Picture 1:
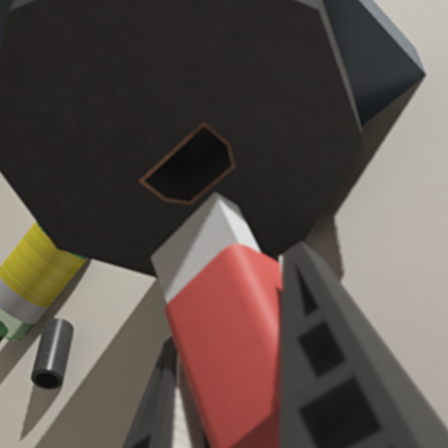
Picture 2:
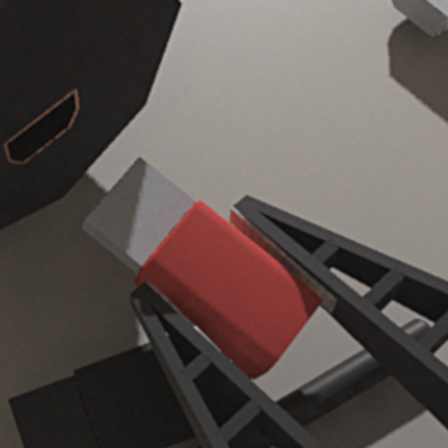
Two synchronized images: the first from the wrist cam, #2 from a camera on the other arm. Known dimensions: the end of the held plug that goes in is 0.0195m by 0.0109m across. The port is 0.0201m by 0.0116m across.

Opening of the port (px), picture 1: (191, 169)
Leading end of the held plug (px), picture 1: (200, 235)
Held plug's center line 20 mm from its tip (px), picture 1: (230, 303)
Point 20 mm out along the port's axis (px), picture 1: (189, 224)
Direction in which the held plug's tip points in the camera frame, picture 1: [-0.30, -0.69, 0.66]
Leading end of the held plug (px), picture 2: (108, 195)
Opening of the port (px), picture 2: (43, 131)
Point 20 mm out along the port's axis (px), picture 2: (101, 186)
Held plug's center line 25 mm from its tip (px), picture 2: (196, 265)
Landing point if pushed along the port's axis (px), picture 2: (46, 135)
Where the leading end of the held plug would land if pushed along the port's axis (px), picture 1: (202, 174)

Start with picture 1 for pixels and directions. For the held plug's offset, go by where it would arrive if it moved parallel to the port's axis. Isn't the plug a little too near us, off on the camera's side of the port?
No

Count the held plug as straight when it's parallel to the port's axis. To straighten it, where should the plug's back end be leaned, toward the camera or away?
It should be leaned toward the camera.

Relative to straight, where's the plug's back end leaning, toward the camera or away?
It's leaning away from the camera.

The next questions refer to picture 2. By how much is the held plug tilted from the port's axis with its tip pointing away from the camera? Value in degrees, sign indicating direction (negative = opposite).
-17

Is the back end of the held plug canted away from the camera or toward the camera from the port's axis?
Away
